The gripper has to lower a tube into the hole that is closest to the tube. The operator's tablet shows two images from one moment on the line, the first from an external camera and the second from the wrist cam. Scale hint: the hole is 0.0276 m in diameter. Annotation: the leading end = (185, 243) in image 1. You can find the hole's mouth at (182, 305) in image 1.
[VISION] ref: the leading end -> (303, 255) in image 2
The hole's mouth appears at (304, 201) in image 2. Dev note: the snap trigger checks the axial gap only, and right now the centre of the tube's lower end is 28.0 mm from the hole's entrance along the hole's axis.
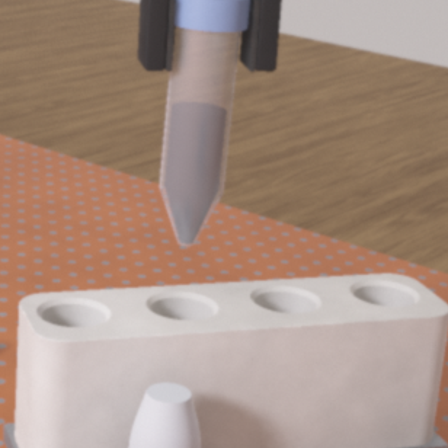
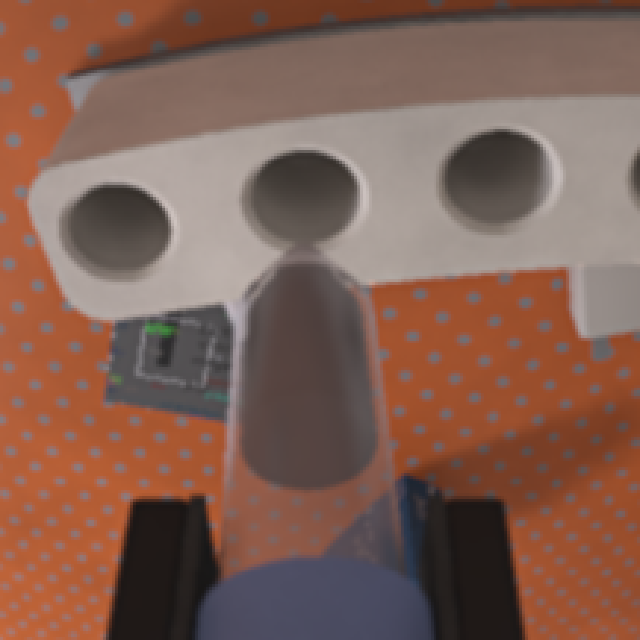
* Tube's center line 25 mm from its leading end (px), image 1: (191, 187)
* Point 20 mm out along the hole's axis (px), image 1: (185, 262)
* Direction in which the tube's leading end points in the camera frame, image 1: [-0.08, 0.95, 0.30]
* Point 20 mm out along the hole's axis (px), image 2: (304, 243)
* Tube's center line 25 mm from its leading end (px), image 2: (305, 322)
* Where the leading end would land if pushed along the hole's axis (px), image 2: (304, 195)
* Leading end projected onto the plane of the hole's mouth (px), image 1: (181, 303)
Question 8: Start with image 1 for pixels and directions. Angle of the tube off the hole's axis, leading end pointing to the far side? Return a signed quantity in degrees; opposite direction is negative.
-1
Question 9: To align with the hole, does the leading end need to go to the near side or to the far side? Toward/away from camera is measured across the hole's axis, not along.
Near side
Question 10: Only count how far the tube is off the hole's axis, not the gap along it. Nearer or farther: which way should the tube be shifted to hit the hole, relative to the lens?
Nearer
